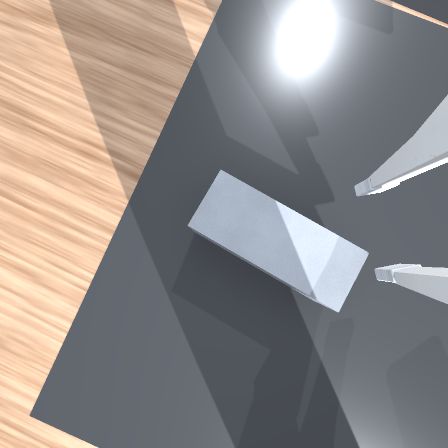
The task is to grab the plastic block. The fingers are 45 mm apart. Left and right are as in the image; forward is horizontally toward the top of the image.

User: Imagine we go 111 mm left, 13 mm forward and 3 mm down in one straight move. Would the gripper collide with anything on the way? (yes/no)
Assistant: yes
